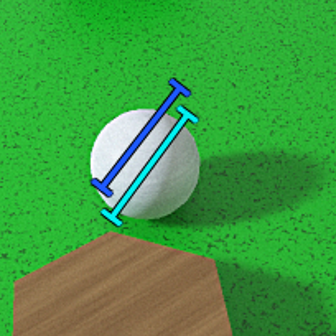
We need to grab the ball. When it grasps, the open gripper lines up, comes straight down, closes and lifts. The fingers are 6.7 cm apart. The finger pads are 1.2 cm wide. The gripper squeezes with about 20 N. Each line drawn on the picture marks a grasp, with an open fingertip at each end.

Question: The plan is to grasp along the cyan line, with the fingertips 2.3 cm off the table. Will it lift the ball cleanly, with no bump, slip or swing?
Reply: Yes.
